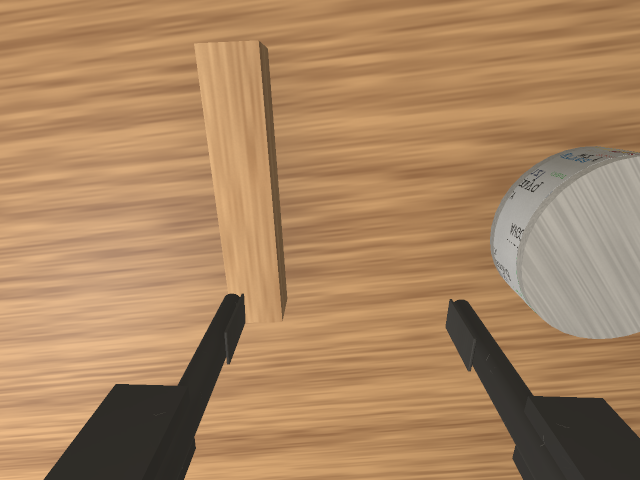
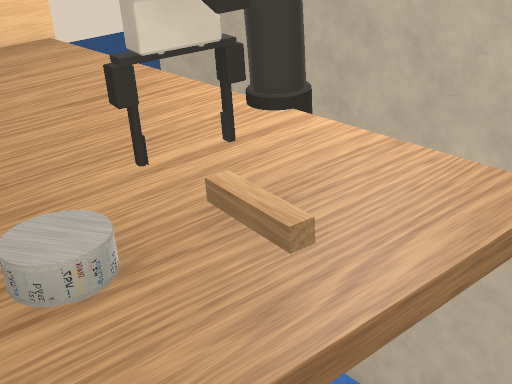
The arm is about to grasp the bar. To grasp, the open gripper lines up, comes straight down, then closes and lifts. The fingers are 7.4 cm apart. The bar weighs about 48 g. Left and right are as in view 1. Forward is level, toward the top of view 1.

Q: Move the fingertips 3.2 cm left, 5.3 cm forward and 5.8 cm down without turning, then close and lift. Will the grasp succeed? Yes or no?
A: Yes

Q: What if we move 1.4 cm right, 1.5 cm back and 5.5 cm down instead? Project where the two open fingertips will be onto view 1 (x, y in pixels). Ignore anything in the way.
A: [295, 280] and [438, 283]

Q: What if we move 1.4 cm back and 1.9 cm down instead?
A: [256, 313] and [430, 317]

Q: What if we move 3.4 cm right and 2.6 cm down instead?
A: [336, 277] and [509, 282]

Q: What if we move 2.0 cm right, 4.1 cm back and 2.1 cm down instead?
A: [303, 364] and [467, 369]

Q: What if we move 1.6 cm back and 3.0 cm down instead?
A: [260, 305] and [424, 309]

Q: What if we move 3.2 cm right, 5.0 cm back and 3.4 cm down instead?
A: [329, 362] and [480, 367]

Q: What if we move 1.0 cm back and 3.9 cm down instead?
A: [263, 285] and [420, 289]
